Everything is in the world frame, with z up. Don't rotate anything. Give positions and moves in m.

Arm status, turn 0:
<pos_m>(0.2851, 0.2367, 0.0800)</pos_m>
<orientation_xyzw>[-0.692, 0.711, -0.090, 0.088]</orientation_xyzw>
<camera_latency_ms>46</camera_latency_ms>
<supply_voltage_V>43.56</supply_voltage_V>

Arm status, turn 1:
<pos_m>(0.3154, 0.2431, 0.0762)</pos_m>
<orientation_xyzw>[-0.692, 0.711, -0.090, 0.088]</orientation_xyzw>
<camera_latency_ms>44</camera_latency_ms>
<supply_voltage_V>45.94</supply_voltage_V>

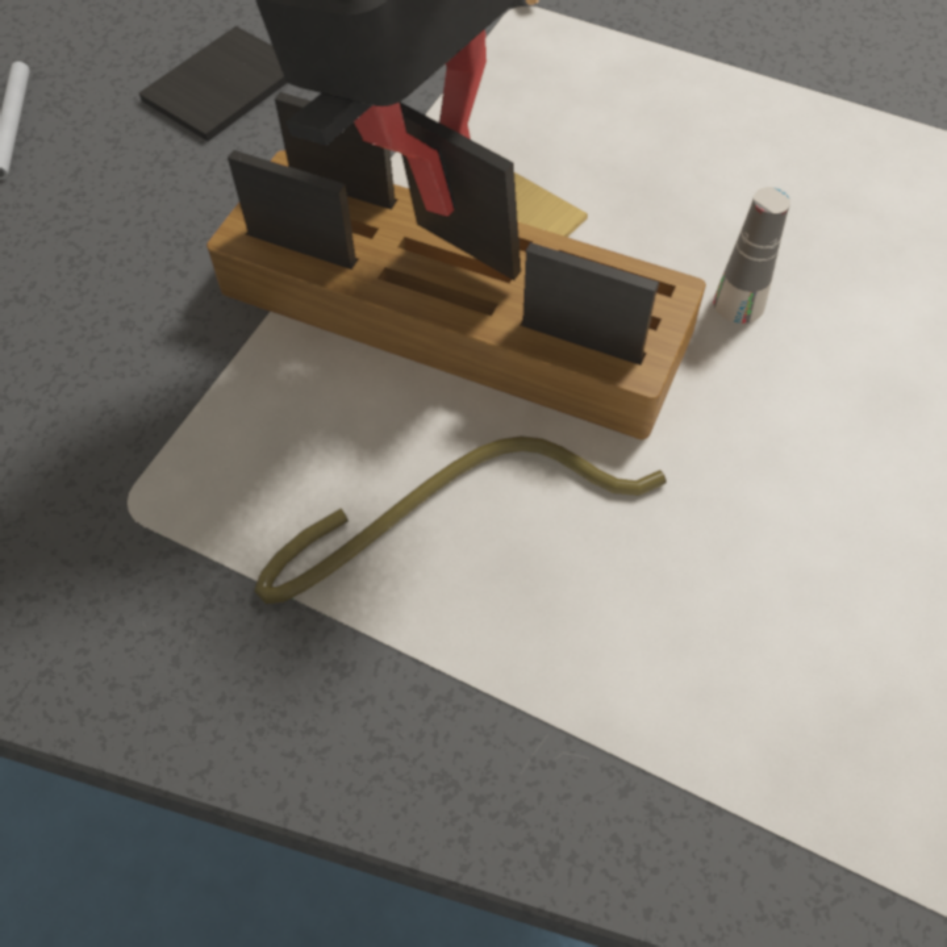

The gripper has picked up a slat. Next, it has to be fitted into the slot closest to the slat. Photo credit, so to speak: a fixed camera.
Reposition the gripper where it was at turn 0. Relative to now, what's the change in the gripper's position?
(-0.0303, -0.0064, 0.0038)
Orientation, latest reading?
[-0.692, 0.711, -0.090, 0.088]
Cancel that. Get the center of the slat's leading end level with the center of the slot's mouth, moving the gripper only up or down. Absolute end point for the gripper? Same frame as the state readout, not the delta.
(0.3154, 0.2431, 0.0666)
